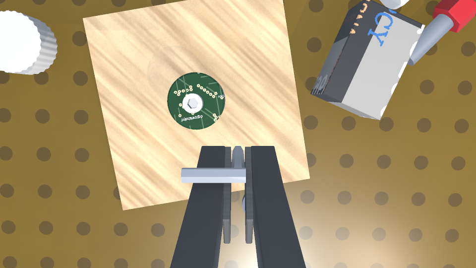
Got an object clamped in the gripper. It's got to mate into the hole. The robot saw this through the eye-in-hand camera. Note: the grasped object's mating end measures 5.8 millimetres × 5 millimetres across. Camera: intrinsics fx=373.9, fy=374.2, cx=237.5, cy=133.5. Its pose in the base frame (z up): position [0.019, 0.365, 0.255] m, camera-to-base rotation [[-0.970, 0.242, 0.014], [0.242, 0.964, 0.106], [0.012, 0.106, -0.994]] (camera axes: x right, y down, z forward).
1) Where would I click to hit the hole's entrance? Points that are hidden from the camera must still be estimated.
(192,103)
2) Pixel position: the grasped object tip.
(238,150)
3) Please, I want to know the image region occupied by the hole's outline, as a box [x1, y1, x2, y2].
[187, 98, 197, 108]
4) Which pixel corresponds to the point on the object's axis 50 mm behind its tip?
(238,170)
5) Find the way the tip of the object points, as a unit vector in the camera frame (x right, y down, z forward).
[0.00, -0.11, 0.99]
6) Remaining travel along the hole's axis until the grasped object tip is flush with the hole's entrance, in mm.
Hard to tell when looking along the axis: probably 20 to 43 mm. A look from the side would help.
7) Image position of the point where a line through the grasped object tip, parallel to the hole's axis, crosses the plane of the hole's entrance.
(237,144)
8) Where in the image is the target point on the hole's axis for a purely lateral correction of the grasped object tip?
(187,104)
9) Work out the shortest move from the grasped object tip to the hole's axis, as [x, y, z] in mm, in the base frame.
[19.6, -29.8, 0.0]
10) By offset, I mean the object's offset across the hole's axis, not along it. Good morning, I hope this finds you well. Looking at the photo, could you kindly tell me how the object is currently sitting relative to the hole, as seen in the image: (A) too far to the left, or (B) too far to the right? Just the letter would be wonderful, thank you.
B
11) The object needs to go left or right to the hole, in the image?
Left
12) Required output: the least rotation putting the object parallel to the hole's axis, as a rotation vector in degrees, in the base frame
[0, -1, 0]
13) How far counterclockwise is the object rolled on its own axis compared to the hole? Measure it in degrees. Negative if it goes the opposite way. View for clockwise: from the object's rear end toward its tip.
-10
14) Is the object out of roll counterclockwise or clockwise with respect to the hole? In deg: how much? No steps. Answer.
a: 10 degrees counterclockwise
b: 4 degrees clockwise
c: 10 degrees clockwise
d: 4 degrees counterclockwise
c
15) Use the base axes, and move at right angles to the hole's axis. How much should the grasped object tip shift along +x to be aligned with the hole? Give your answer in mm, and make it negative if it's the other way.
19.6
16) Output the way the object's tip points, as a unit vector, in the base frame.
[-0.01, 0.00, -1.00]
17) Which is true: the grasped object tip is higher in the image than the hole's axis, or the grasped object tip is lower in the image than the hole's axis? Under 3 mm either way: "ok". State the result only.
lower
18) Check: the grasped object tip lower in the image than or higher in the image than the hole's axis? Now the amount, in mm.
lower, 24.2 mm
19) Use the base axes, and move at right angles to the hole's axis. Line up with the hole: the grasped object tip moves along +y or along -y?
-y
